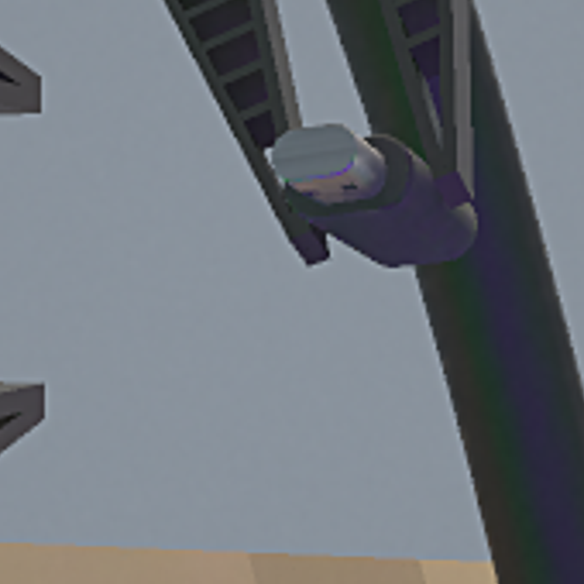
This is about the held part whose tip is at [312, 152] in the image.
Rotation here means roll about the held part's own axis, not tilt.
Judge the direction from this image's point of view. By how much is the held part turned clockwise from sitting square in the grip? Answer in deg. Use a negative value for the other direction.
16

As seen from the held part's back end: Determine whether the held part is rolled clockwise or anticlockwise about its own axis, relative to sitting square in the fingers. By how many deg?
16 degrees anticlockwise
